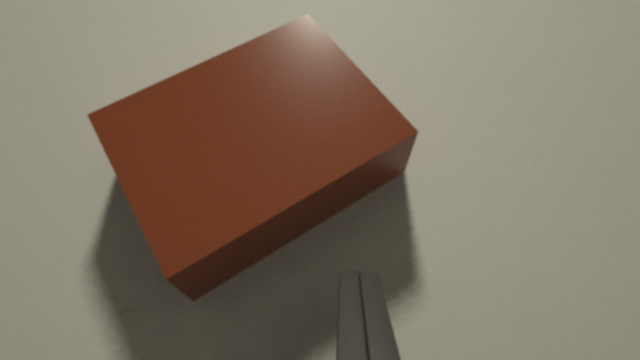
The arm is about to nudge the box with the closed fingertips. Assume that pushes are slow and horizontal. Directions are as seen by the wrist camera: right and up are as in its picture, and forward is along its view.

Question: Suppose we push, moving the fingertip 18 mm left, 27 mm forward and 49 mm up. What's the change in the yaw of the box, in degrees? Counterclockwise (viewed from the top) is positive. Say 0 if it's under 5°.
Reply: 20

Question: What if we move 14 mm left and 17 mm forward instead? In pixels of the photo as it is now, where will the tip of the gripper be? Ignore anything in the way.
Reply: (317, 273)

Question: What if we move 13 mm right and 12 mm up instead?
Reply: (398, 249)

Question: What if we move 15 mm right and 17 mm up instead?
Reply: (403, 233)
